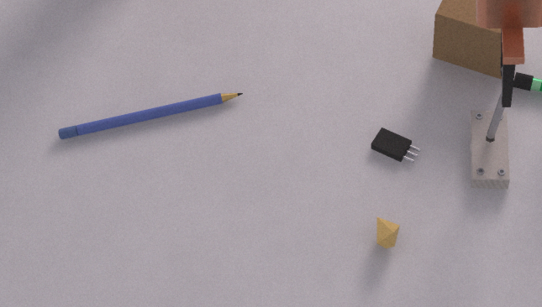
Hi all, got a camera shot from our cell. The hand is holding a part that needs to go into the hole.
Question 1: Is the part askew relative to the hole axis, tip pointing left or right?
left

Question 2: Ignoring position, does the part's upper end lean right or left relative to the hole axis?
right

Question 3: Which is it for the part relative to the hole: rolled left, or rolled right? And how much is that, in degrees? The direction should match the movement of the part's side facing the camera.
Hard to tell from this view: probably between 27° left and 8° right. I'd look again from closer, or from another side.
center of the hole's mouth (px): (490, 138)
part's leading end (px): (490, 135)
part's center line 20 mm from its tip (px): (496, 119)
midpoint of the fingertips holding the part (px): (505, 89)
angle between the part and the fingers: 10°
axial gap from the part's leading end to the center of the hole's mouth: 2 mm
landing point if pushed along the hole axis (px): (490, 137)
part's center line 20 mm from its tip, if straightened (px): (492, 119)
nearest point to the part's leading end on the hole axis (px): (490, 136)
